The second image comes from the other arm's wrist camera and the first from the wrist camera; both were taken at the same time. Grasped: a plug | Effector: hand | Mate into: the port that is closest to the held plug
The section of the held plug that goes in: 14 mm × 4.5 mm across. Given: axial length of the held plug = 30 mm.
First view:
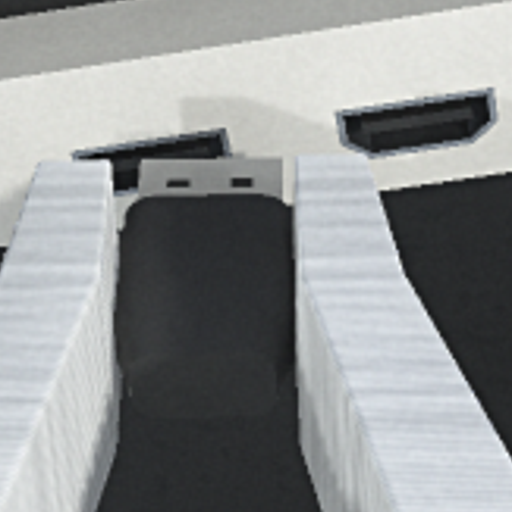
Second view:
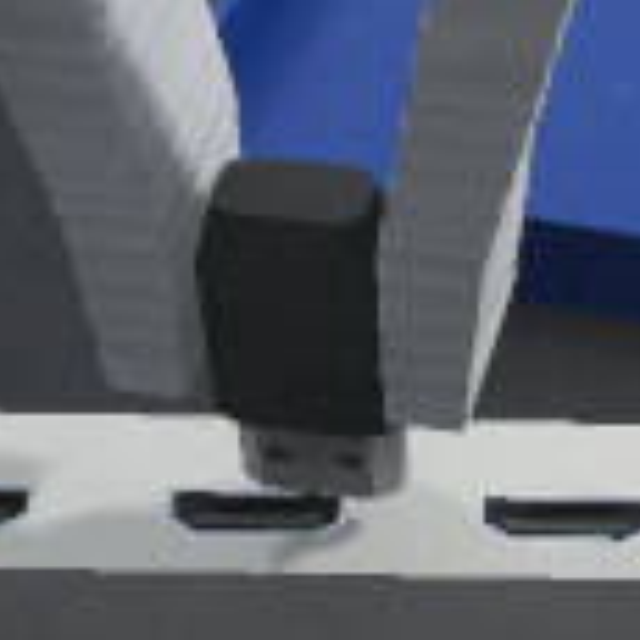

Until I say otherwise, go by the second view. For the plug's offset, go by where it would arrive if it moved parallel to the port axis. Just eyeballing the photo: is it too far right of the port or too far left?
It's too far right.
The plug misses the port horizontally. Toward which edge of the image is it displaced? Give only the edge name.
right
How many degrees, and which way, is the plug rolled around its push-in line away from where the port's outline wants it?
9° clockwise.
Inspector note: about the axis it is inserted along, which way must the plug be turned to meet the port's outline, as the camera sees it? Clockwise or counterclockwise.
counterclockwise
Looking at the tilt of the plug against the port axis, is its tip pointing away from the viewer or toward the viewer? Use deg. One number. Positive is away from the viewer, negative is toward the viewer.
0
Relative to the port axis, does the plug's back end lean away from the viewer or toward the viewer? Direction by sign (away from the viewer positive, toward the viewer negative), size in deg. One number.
0
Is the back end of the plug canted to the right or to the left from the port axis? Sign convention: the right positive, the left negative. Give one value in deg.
-1
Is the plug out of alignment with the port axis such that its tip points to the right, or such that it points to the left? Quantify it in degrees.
right, 1°
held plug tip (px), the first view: (212, 174)
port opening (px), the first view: (154, 165)
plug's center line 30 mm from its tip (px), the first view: (202, 386)
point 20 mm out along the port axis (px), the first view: (146, 293)
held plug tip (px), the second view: (324, 479)
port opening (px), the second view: (255, 513)
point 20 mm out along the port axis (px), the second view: (235, 329)
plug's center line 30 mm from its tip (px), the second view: (292, 189)
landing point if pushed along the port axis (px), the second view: (327, 511)
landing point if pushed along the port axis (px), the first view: (212, 153)
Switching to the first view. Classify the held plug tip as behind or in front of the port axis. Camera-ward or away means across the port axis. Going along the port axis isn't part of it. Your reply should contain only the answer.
in front
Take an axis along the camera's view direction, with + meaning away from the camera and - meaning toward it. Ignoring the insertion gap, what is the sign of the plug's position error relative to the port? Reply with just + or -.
-
